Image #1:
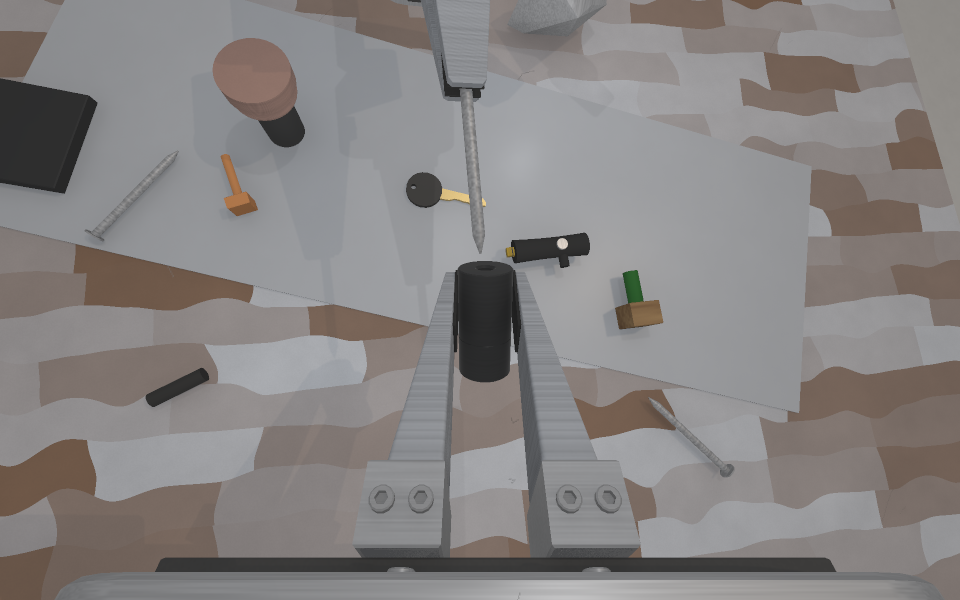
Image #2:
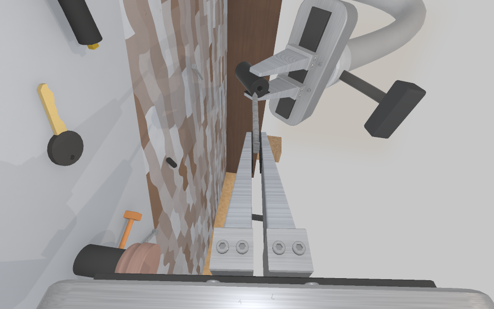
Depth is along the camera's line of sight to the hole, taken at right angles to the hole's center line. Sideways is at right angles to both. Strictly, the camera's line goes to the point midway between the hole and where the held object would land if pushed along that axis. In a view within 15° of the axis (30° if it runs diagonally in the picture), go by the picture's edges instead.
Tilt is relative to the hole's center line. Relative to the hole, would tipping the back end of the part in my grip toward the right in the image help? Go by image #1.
Yes
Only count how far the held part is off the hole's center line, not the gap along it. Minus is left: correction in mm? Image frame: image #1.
2 mm
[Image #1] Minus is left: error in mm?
-2 mm
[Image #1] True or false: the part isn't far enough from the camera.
False
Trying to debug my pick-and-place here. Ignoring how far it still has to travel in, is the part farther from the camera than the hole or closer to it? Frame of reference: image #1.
Farther
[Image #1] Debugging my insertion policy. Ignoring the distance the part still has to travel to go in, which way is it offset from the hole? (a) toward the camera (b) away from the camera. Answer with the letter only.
b
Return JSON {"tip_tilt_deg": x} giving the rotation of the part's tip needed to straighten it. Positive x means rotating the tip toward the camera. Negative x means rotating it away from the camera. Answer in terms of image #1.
{"tip_tilt_deg": -23.4}
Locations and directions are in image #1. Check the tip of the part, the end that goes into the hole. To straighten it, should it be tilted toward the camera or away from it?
Away from it
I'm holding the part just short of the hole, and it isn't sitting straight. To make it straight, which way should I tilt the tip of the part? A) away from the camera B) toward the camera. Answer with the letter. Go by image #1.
A
